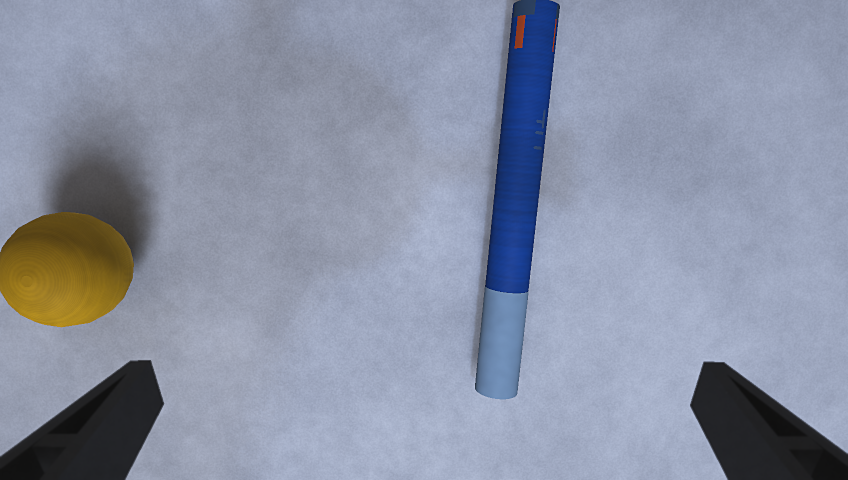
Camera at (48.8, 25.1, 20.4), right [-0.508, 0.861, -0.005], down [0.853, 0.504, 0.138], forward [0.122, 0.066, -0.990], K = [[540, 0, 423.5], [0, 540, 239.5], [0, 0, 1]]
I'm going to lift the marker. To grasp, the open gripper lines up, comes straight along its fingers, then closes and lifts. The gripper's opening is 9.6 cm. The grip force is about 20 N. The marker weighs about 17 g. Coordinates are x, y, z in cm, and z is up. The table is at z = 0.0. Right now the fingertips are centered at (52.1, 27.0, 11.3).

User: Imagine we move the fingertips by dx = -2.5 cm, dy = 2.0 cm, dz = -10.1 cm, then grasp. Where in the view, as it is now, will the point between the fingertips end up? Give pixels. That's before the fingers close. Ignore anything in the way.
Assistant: (510, 240)

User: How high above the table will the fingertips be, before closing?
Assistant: 1.1 cm

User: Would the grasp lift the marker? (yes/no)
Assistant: yes

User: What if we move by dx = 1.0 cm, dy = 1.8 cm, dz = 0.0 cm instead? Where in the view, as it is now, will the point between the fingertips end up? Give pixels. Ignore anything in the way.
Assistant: (481, 476)

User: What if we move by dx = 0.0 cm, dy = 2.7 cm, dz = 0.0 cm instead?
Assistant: (553, 455)

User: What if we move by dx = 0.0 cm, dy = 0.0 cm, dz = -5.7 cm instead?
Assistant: (426, 302)

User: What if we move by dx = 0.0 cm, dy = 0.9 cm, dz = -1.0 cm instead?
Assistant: (466, 384)
